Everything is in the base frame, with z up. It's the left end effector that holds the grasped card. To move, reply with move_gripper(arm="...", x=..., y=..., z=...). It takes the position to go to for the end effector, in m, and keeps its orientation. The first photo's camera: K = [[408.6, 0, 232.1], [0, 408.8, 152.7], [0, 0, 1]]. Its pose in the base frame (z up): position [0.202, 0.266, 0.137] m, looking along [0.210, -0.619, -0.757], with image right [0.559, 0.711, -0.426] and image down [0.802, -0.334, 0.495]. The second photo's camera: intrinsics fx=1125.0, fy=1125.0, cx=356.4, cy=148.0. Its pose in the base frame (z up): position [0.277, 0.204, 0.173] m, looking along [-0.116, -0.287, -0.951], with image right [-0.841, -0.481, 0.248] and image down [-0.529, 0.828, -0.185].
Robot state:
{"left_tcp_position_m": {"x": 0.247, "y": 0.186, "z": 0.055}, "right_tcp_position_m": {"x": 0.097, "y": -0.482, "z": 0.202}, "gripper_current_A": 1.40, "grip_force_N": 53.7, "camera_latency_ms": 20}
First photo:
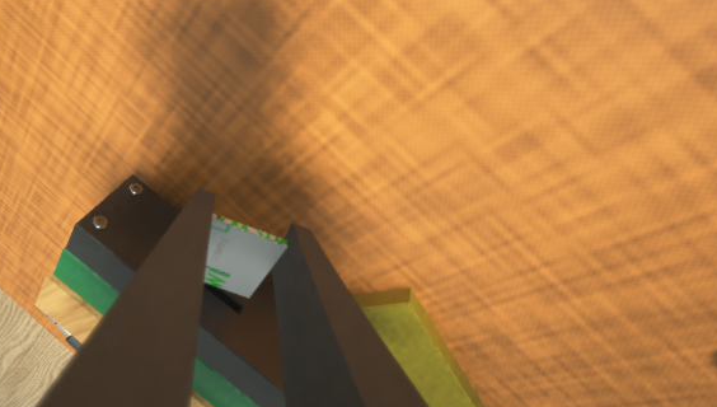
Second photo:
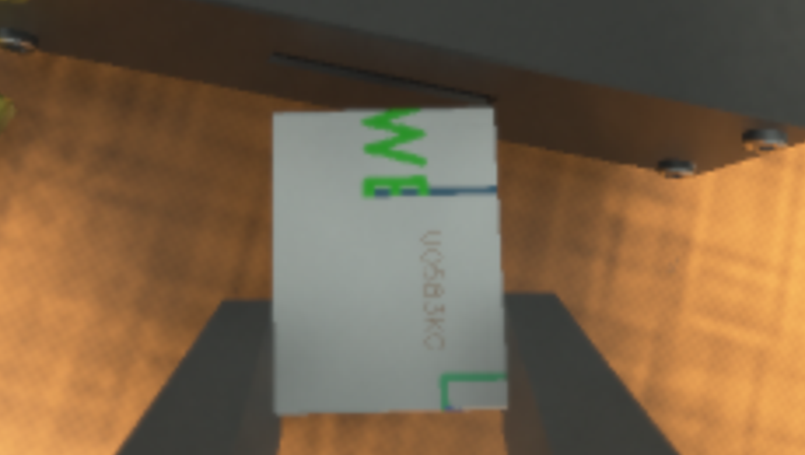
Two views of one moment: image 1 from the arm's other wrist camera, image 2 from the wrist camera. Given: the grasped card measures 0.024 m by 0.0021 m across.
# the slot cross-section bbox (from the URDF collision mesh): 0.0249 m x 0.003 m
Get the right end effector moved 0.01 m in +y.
move_gripper(arm="right", x=0.097, y=-0.472, z=0.202)
